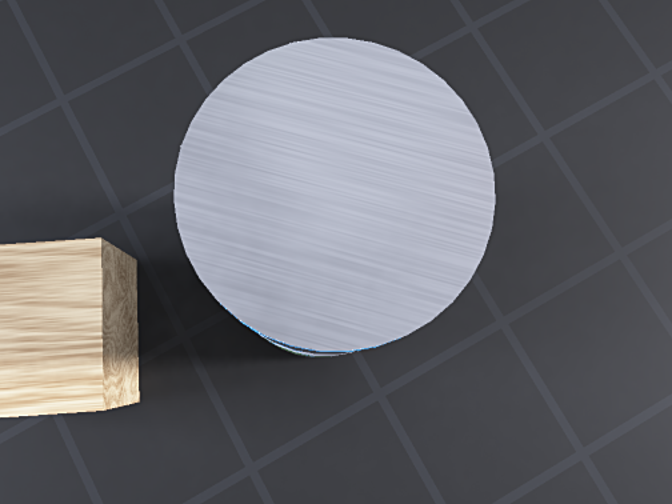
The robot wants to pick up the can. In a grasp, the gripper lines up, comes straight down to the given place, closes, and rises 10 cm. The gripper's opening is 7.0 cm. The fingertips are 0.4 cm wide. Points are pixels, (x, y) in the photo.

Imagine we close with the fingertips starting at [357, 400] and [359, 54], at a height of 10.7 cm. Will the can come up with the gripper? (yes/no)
yes
